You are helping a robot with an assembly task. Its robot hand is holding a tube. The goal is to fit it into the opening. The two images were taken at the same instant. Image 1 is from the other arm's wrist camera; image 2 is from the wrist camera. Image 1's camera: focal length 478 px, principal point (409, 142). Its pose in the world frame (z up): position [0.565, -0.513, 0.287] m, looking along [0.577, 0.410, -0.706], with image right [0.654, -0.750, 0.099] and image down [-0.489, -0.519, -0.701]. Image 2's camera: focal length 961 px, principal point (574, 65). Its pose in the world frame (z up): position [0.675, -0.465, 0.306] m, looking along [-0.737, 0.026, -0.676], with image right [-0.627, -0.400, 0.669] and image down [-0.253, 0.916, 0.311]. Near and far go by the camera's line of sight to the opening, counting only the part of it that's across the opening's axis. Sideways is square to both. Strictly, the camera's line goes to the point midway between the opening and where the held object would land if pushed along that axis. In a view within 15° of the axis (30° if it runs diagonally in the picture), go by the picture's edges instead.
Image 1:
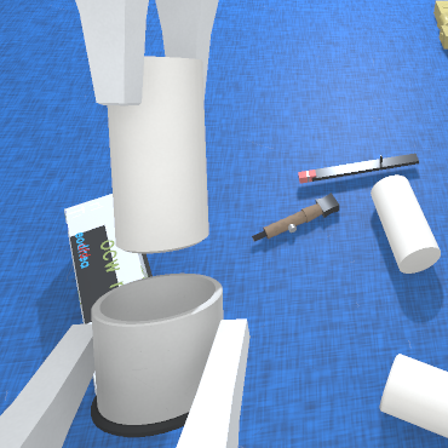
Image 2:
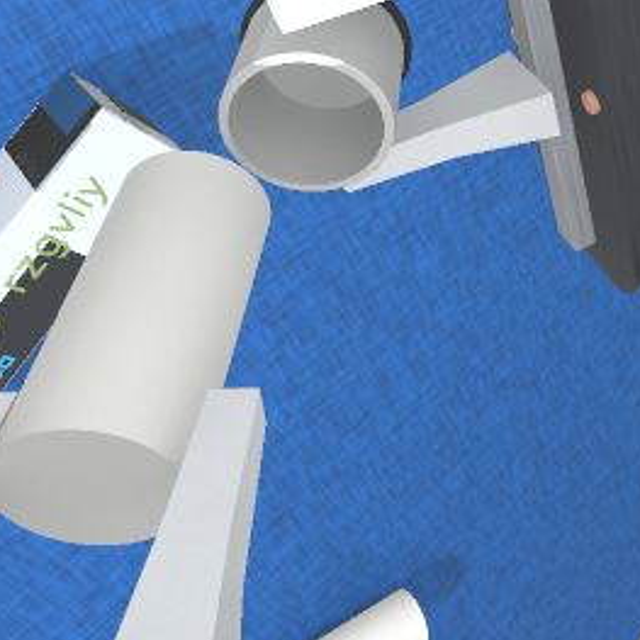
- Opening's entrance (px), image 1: (160, 295)
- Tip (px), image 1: (164, 240)
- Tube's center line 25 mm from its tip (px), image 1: (160, 159)
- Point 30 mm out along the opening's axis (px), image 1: (155, 185)
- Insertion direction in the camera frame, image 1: [-0.02, 0.99, 0.13]
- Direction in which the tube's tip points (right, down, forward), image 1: [-0.01, 0.99, 0.11]
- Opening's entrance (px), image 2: (307, 126)
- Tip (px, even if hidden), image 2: (197, 203)
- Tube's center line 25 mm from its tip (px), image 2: (156, 312)
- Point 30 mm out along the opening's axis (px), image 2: (277, 243)
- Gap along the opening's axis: 8.3 mm
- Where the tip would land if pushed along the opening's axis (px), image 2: (209, 172)
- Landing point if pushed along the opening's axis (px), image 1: (165, 267)

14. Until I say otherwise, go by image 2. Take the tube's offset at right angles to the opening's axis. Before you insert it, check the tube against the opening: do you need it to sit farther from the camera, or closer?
Closer

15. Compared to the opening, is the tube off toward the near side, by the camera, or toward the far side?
Toward the far side, 16.1 mm.

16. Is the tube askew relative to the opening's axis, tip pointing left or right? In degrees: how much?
1° right

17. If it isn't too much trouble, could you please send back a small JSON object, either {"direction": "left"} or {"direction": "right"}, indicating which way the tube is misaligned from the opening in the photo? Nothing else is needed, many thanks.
{"direction": "left"}

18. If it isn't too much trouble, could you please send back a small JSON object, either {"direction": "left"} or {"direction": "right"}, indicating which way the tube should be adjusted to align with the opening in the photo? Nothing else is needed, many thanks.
{"direction": "right"}
